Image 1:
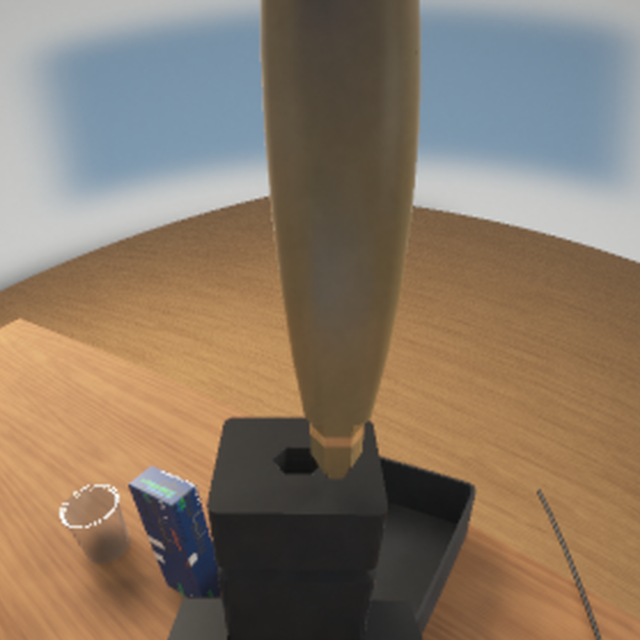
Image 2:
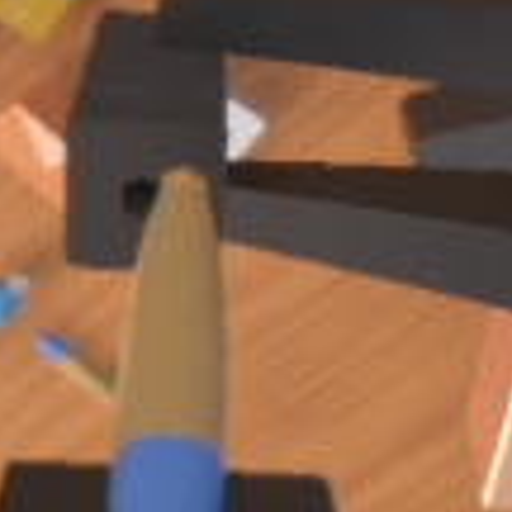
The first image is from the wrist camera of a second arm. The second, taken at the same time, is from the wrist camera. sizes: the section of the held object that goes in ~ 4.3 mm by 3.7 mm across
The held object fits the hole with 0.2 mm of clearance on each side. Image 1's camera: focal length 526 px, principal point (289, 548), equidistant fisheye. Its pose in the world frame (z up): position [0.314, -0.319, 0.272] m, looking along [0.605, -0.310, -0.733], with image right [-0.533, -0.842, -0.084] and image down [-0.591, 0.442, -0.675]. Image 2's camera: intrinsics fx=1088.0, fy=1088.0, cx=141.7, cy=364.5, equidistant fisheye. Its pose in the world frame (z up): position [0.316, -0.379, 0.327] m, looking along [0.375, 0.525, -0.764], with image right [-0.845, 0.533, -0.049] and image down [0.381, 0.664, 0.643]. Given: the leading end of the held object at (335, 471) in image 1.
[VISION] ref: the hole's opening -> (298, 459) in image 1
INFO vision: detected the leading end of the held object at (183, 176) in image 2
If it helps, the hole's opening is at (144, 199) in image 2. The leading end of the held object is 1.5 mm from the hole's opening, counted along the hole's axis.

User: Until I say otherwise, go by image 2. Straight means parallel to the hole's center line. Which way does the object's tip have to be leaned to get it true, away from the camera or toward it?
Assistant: Away
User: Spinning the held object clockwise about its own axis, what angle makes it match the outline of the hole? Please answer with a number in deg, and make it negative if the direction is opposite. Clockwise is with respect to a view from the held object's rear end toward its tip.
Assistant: 0
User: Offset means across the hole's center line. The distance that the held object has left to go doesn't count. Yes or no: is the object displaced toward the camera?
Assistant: Yes
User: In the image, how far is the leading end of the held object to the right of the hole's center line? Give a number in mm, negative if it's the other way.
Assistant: 3
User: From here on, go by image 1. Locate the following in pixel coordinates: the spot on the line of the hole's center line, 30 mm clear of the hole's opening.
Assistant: (301, 109)
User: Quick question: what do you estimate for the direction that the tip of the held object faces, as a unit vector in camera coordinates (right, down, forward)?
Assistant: [0.03, 0.68, 0.73]
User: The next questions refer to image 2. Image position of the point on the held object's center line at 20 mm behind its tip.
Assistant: (177, 302)
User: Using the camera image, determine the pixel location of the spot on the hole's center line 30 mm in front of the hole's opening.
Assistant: (120, 400)
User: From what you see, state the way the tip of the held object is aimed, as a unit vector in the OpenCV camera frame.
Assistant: [0.06, -0.60, 0.80]
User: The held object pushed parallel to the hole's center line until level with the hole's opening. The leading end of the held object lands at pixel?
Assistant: (184, 169)
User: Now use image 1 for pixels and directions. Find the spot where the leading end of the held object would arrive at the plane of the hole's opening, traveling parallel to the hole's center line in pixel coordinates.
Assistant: (334, 484)
